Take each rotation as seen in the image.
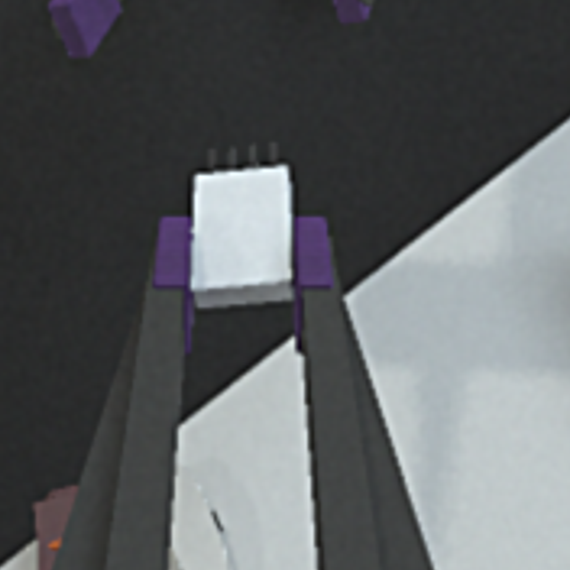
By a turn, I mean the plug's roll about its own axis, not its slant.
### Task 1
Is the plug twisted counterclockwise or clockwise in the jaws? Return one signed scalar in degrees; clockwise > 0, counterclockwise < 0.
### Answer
-8

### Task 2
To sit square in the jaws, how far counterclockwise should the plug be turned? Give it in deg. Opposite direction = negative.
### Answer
-8
